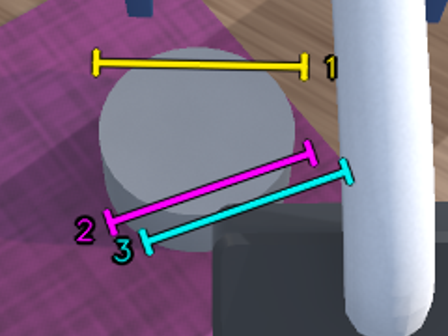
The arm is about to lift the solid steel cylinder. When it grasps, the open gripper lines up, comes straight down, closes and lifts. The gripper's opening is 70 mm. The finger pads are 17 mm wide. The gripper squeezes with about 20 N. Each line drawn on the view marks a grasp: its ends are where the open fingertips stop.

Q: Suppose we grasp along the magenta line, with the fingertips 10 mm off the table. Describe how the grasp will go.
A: It's held firmly, and lifts cleanly.
